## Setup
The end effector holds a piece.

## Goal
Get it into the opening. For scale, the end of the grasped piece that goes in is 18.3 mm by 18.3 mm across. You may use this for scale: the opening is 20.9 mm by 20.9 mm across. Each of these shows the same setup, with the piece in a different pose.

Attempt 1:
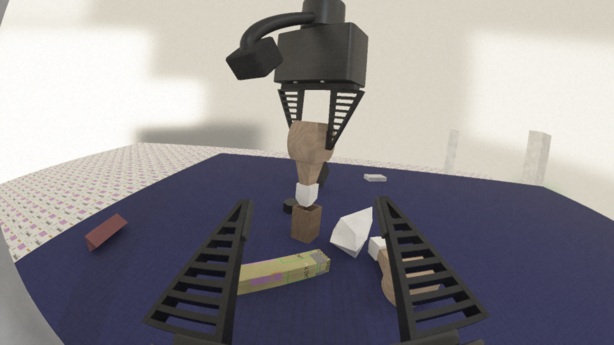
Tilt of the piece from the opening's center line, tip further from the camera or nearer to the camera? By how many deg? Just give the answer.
2 degrees nearer
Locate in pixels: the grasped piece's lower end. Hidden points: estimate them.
[305, 205]
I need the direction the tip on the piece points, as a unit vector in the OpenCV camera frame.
[-0.10, 0.97, 0.21]

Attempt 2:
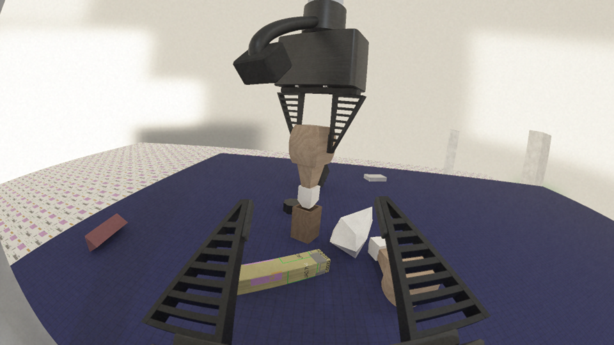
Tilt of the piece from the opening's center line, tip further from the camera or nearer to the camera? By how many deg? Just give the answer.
0 degrees
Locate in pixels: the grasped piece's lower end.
[307, 206]
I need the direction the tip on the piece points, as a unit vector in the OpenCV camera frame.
[-0.08, 0.97, 0.25]

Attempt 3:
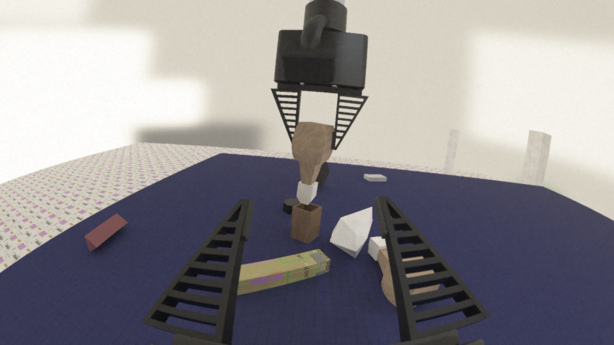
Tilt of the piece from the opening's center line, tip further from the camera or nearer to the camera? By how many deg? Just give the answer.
2 degrees further
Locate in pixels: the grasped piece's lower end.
[305, 202]
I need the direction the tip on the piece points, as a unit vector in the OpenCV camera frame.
[-0.14, 0.95, 0.27]

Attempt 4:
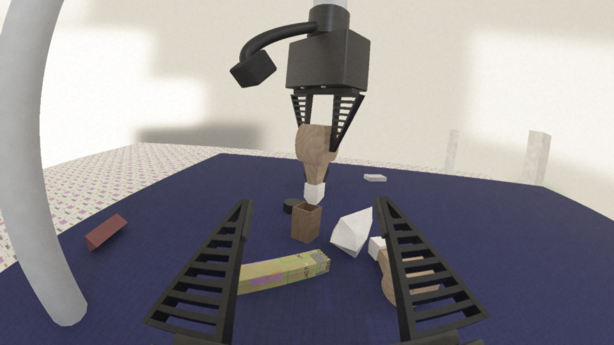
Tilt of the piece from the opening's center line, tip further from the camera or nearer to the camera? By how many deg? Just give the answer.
0 degrees
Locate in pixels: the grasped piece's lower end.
[313, 203]
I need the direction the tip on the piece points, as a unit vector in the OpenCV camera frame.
[-0.07, 0.97, 0.24]

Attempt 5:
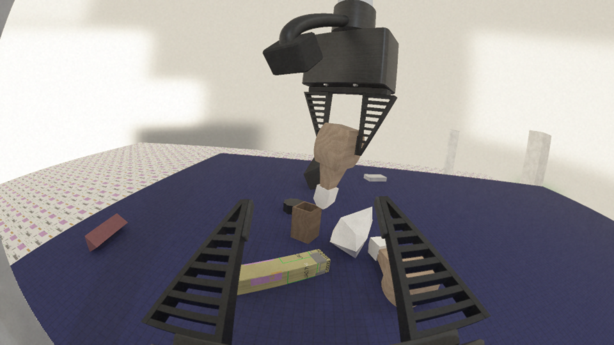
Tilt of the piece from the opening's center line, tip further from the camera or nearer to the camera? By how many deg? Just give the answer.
4 degrees further
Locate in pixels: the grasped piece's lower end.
[322, 206]
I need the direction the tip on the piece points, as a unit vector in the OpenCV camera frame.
[-0.24, 0.92, 0.32]

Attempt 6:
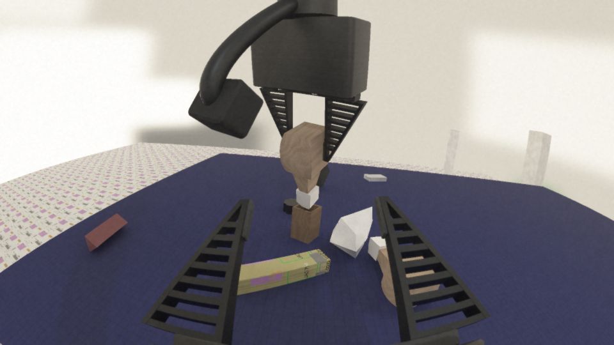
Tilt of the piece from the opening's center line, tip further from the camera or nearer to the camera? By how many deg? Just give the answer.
20 degrees further
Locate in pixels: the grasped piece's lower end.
[307, 205]
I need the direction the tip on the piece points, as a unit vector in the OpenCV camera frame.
[0.00, 0.83, 0.56]
